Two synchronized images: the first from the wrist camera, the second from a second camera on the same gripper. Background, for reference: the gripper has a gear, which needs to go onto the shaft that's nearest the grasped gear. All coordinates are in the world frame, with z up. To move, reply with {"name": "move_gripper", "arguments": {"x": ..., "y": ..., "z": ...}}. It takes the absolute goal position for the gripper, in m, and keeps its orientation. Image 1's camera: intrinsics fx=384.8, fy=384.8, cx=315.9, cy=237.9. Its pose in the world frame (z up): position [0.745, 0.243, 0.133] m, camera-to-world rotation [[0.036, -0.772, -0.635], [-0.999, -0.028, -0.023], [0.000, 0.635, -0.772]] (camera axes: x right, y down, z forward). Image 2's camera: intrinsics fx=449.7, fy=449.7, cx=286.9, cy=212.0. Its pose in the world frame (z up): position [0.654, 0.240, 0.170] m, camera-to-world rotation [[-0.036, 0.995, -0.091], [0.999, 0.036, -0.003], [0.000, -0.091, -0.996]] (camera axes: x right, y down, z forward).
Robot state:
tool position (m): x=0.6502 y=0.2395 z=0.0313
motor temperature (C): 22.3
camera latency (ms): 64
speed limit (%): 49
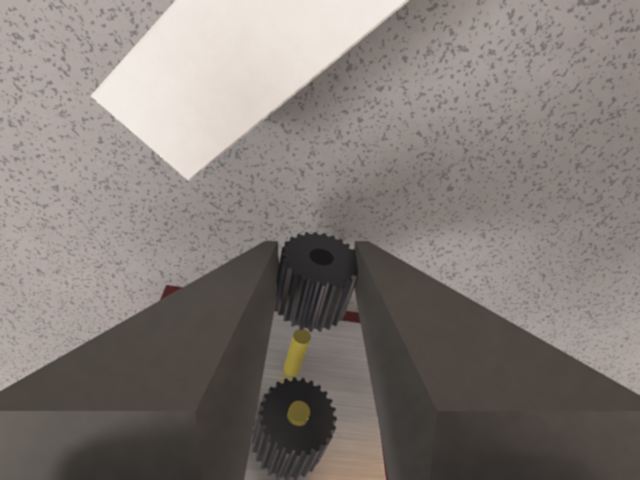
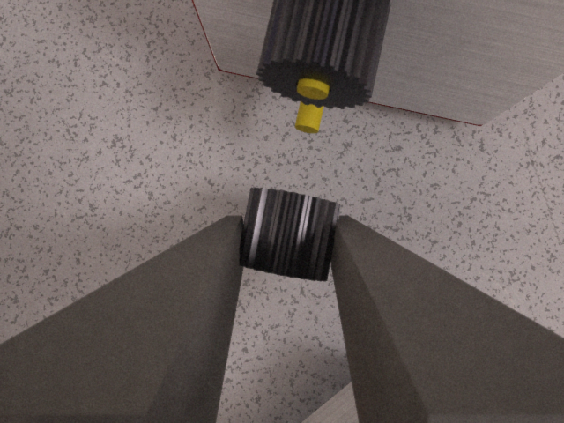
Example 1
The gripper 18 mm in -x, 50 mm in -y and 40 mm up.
{"name": "move_gripper", "arguments": {"x": 0.6322, "y": 0.1895, "z": 0.0713}}
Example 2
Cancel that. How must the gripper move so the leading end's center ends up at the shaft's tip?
{"name": "move_gripper", "arguments": {"x": 0.6299, "y": 0.2420, "z": 0.0313}}
